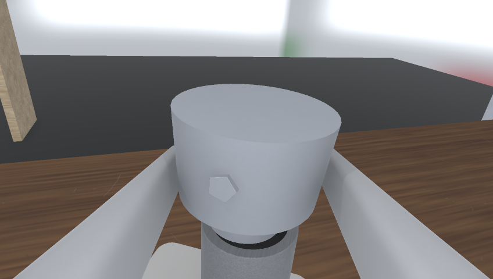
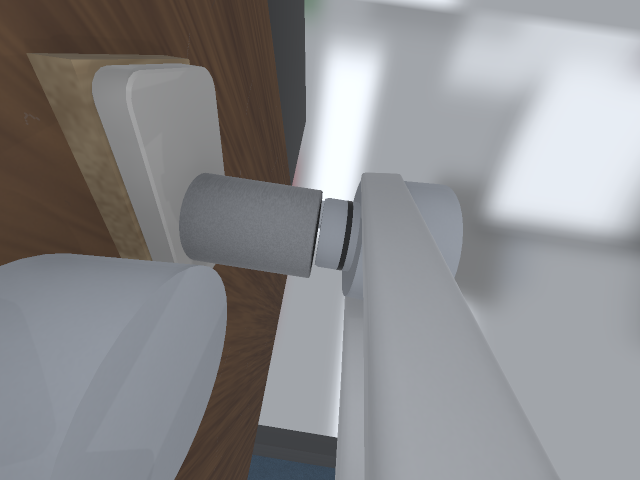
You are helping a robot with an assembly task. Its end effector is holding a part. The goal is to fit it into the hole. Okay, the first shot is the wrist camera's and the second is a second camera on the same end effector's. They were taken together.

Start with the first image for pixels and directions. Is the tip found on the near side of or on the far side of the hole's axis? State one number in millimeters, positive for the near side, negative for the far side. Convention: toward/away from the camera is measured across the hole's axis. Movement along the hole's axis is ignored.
0.1
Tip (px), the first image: (244, 217)
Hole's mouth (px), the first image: (250, 220)
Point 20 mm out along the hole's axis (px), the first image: (253, 180)
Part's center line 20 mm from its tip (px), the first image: (249, 176)
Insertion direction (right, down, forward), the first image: [-0.07, 0.90, 0.44]
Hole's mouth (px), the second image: (316, 234)
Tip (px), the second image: (319, 231)
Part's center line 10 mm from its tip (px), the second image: (341, 235)
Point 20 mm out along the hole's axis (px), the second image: (358, 241)
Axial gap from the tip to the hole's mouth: 1.5 mm
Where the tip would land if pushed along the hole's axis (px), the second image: (316, 231)
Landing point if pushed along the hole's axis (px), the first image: (244, 220)
